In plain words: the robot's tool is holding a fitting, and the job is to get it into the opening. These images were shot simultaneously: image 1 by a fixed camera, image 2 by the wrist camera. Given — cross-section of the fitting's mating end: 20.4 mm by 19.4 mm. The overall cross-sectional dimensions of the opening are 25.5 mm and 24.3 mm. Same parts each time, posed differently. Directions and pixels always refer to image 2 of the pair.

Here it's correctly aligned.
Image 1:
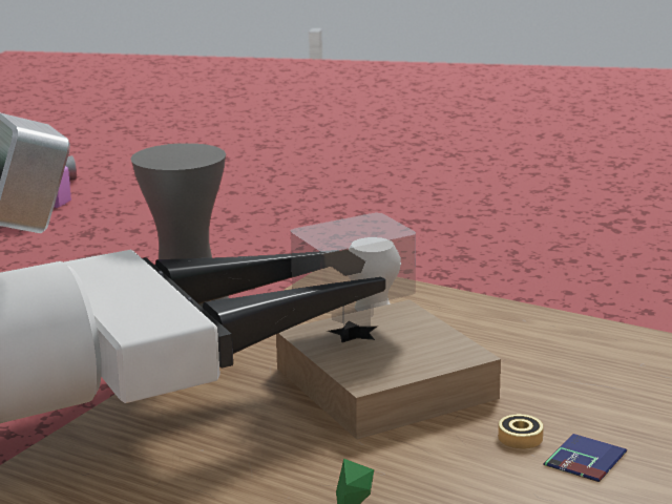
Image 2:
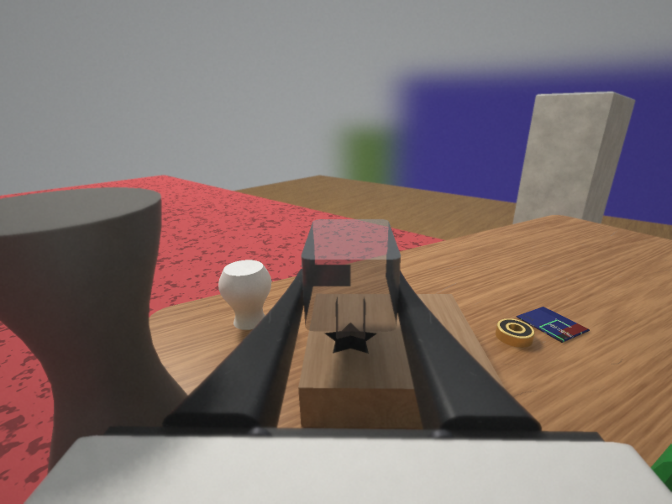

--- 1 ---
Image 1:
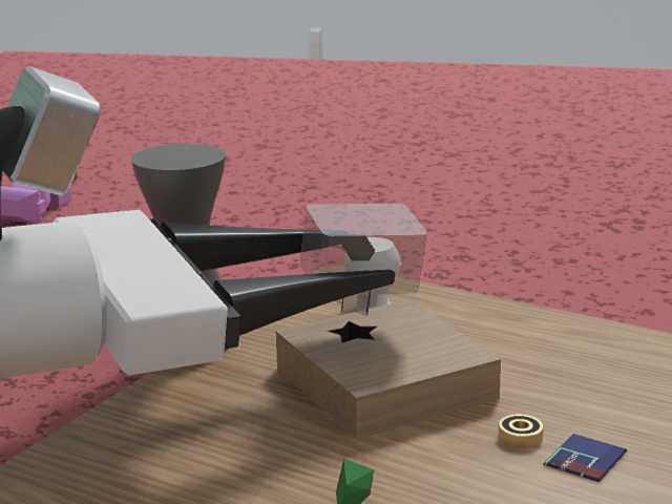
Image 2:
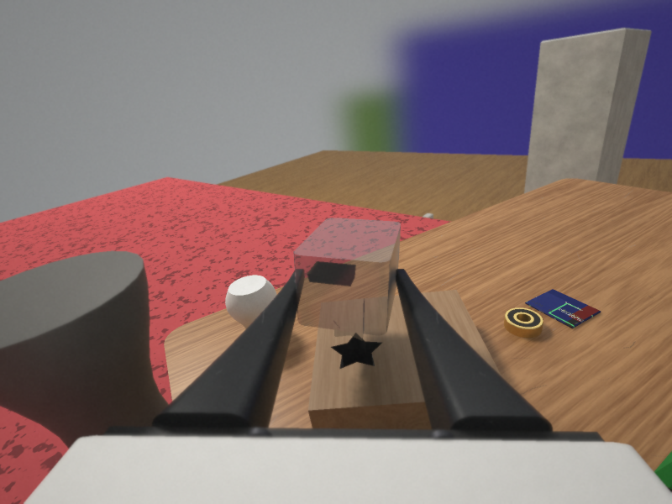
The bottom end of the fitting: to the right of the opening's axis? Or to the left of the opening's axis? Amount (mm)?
left, 0.4 mm
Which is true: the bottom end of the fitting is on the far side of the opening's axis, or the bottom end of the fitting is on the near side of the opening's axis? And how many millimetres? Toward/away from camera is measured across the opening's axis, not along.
far side, 0.8 mm
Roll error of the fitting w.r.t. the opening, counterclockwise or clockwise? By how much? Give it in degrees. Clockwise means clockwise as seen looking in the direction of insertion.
clockwise, 12.6°
